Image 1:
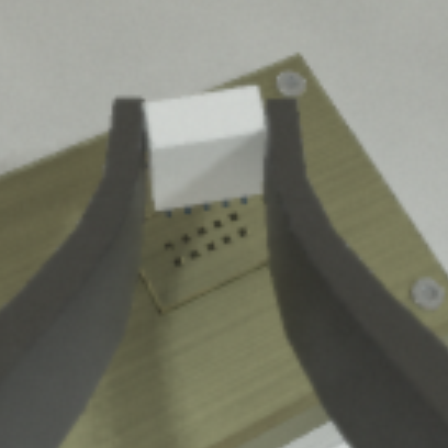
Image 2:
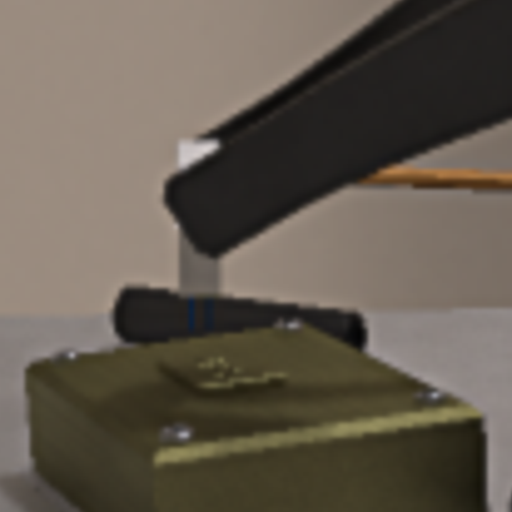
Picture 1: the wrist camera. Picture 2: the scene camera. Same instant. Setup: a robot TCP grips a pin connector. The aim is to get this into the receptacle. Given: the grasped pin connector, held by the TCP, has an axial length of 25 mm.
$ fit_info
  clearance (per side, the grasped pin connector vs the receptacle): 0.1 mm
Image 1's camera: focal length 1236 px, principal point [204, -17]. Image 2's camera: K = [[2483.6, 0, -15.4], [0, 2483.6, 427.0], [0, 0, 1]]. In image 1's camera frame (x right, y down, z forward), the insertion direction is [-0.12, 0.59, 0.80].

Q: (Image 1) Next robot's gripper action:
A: Tilt the pin connector's back end 5.9° right and 5.5° farther from the camera, pivoting on its tip. Twist it 18.4° counterclockwise, as seen from its back end. Move the pin connector 2 mm right and 2 mm closer to the camera. Then push it straight in.
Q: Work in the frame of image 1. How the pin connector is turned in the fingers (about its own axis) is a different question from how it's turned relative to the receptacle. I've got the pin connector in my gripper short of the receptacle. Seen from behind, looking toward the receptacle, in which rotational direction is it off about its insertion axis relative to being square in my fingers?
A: Counter-clockwise
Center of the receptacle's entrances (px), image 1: [206, 238]
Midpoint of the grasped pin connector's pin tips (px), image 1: [204, 199]
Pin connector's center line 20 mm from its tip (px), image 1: [204, 134]
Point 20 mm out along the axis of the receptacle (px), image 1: [226, 170]
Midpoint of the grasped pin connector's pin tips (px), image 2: [200, 318]
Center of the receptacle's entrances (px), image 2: [219, 366]
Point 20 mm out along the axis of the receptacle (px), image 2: [211, 233]
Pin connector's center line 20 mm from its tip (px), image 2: [198, 187]
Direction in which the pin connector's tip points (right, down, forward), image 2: [0.05, 0.93, 0.37]
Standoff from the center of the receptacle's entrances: 8 mm
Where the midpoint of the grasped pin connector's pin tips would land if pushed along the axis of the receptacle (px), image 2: [203, 368]
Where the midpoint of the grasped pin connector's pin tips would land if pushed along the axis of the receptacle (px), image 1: [197, 223]
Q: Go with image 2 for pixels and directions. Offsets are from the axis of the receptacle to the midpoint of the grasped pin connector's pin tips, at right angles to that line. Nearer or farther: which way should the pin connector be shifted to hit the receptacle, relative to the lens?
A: Farther
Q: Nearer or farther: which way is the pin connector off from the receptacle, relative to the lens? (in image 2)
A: Nearer
